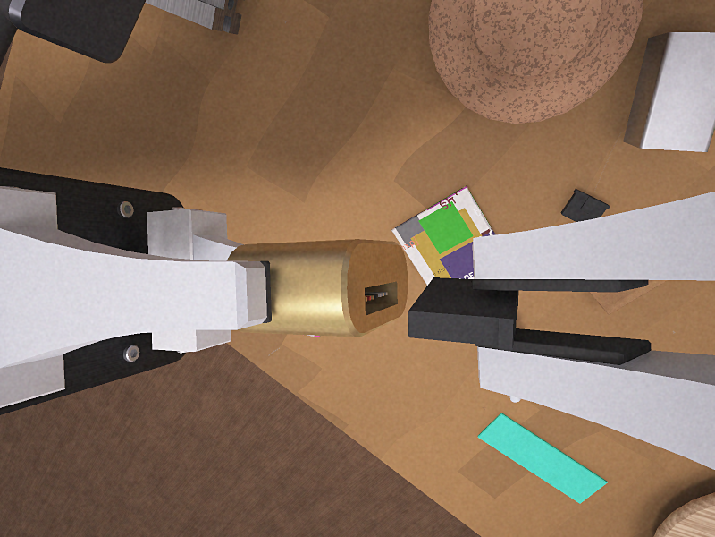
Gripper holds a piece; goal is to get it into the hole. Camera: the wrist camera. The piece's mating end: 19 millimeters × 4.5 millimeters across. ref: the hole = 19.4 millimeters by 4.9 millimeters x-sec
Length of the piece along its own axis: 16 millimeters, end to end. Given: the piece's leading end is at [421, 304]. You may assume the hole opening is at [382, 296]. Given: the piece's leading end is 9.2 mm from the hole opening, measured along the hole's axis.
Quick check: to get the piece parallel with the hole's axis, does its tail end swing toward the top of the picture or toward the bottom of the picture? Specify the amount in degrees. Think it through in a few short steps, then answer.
Leading end at [421, 304]
10 mm back along its center line: [479, 308]
If it were straight, that would be at [479, 305]
The difference has a component of 3.3 px toward the bottom of the picture
At about 5.95 px/mm, that's 3.3 / 5.95 = 0.6 mm
Its tail end leans asin(0.6 / 10) = 3° that way, so its leading end points toward the top of the picture
So: 3° up

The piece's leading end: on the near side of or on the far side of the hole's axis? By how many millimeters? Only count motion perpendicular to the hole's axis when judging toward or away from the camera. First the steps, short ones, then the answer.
Leading end at [421, 304], hole at [382, 296]
Gap along the axis ≈ 9.2 mm
Pushed straight in, it lands at [372, 303]
Its miss has a component of 10.4 px to the near side
Scale that way ≈ 1.76 px/mm
Offset = 10.4 / 1.76 = 5.9 mm
So: 5.9 mm to the near side

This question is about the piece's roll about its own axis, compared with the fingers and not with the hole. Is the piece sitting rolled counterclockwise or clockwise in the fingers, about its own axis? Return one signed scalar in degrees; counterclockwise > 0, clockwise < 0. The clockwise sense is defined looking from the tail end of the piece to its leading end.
+13

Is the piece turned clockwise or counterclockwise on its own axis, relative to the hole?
Counterclockwise

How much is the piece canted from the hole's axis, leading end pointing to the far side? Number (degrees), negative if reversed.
-1
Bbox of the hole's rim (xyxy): [364, 281, 397, 315]
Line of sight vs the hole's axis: 71°
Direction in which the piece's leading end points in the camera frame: [-0.93, -0.04, 0.36]
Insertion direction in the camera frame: [-0.93, 0.02, 0.38]
